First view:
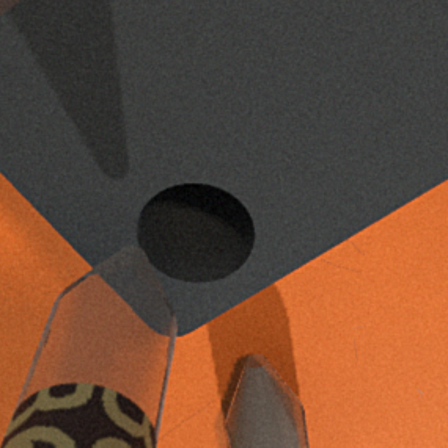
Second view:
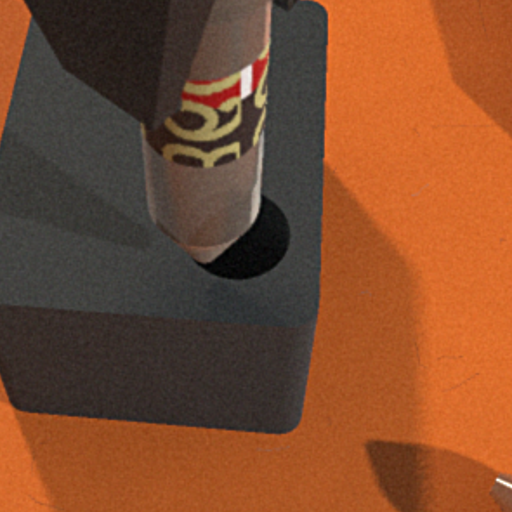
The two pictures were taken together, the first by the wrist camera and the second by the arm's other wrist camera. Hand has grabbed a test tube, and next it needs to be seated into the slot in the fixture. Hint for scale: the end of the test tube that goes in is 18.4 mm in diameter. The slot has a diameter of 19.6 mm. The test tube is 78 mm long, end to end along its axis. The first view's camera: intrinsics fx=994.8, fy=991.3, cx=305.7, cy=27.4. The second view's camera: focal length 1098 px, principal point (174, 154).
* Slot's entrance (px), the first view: (195, 234)
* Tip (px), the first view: (132, 257)
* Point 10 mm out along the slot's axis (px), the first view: (189, 270)
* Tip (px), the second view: (204, 251)
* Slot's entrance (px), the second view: (237, 233)
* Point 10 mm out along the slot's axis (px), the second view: (237, 203)
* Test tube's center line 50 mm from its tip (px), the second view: (201, 64)
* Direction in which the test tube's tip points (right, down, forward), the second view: [0.03, 0.59, 0.81]
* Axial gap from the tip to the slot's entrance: 6 mm
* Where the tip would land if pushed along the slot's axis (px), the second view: (204, 268)
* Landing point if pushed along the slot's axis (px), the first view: (138, 235)
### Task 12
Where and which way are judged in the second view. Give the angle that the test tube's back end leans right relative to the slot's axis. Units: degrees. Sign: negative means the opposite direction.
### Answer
0
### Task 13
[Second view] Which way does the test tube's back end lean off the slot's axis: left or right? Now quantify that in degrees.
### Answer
0 degrees
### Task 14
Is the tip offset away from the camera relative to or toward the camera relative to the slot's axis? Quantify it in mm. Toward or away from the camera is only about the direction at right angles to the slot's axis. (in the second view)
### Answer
Toward, 8 mm
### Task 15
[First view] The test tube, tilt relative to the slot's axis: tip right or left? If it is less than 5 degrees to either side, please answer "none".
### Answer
none
